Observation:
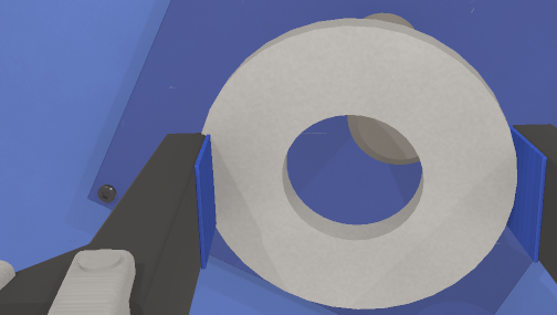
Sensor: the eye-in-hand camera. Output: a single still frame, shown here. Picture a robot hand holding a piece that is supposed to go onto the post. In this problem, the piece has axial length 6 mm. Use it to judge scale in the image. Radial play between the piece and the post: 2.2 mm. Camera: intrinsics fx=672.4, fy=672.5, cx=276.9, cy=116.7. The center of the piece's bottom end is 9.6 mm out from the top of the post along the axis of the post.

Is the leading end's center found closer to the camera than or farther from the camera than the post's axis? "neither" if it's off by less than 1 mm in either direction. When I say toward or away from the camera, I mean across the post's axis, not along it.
Farther
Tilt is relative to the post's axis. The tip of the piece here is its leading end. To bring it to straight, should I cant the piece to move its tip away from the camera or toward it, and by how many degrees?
Tip away from the camera, 2.8°
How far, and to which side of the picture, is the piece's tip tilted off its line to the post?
5.3° to the right
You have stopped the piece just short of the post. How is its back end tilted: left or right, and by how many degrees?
Left, 5.3°
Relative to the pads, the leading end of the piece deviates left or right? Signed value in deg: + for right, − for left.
8.5
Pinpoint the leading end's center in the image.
(353, 166)
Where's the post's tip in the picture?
(401, 118)
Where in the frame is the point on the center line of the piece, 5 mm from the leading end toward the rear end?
(351, 178)
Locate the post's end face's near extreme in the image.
(395, 76)
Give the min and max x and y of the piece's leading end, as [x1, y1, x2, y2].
[206, 18, 511, 291]
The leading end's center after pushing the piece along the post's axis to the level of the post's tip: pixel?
(352, 148)
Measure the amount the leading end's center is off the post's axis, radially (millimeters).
12.1
